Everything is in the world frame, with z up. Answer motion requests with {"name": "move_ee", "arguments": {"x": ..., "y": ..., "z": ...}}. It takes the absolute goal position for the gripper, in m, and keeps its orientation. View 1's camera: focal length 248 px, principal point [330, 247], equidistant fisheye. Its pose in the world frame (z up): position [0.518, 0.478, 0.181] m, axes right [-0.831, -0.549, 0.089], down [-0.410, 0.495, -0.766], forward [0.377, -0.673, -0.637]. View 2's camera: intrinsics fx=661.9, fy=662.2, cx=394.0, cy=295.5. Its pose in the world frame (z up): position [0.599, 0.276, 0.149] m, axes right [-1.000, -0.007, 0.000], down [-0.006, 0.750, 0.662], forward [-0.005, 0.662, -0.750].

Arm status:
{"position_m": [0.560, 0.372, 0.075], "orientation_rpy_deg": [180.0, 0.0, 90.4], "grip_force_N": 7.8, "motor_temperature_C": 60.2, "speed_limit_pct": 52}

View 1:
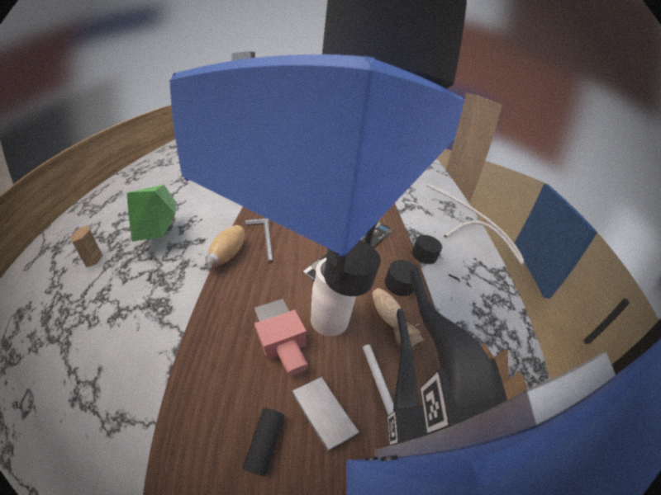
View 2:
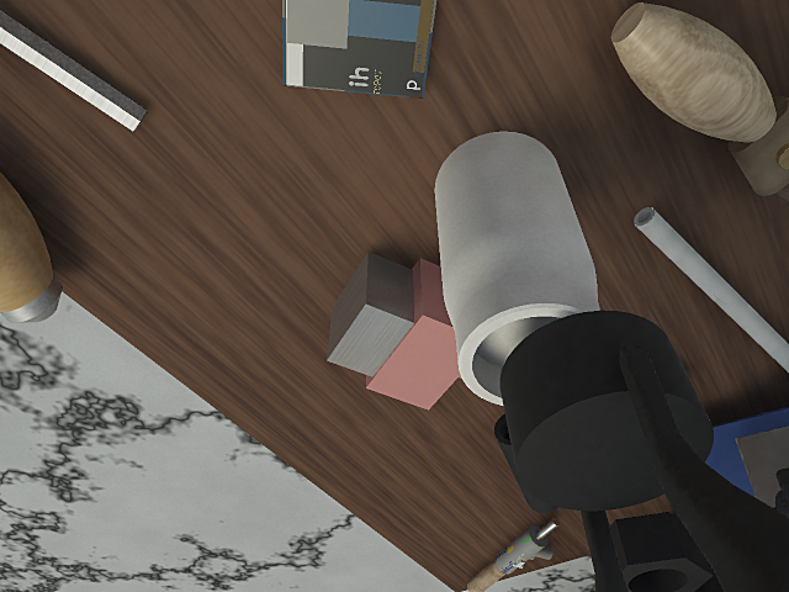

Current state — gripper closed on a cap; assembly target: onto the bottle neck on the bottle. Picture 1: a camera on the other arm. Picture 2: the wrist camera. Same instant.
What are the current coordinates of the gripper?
[0.560, 0.372, 0.075]

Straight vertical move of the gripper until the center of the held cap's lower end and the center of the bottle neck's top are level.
{"name": "move_ee", "arguments": {"x": 0.560, "y": 0.372, "z": 0.074}}

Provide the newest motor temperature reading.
60.2 C

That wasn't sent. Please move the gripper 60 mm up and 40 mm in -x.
{"name": "move_ee", "arguments": {"x": 0.520, "y": 0.372, "z": 0.135}}
